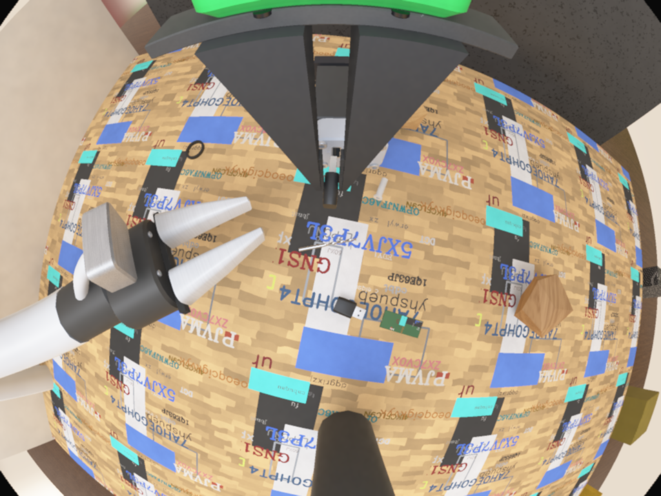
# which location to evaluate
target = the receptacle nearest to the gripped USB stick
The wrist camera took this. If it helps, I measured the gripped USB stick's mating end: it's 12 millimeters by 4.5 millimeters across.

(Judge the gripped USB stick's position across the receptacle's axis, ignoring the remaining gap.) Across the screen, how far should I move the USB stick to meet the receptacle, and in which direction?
1.7 mm to the right
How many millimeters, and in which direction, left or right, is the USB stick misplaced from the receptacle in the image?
1.7 mm, left
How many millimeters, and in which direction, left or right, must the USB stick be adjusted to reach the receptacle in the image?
1.7 mm, right
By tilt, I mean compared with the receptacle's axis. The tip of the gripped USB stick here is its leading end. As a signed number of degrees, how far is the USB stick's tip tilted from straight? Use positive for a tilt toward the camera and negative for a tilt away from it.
+10°
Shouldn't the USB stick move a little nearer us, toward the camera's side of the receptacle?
Yes
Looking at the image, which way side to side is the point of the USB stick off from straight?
Right
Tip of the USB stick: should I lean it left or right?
Left.
